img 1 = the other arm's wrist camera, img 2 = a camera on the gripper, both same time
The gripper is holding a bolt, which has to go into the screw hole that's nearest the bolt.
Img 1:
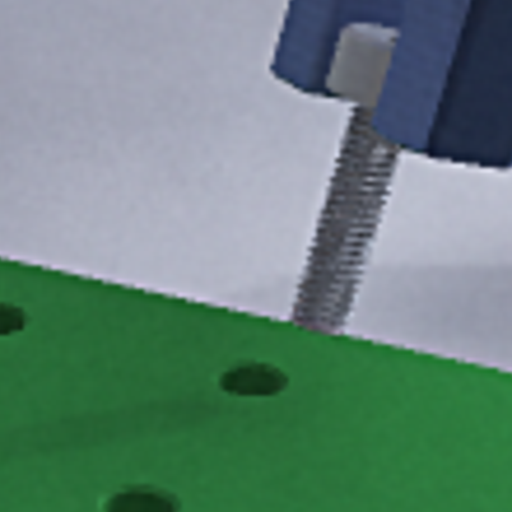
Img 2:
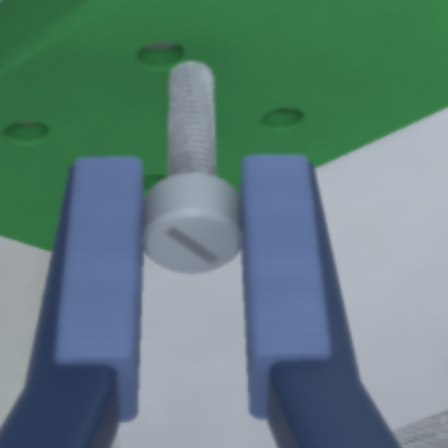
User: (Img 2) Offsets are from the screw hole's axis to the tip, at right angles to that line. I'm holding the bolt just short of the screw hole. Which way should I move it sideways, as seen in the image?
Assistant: Left.
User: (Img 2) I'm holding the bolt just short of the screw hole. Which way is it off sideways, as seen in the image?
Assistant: Right.
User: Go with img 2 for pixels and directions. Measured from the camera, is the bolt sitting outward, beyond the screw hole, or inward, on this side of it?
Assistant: Inward
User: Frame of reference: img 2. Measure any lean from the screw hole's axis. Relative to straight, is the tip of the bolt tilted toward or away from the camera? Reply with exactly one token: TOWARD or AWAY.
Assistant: AWAY
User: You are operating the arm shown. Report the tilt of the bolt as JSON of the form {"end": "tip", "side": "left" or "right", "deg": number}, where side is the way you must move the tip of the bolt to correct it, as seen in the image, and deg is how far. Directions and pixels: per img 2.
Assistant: {"end": "tip", "side": "left", "deg": 3.9}
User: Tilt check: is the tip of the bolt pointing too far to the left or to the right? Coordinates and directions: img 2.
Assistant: right
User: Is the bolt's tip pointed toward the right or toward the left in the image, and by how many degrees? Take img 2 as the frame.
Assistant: Toward the right, 3.9°
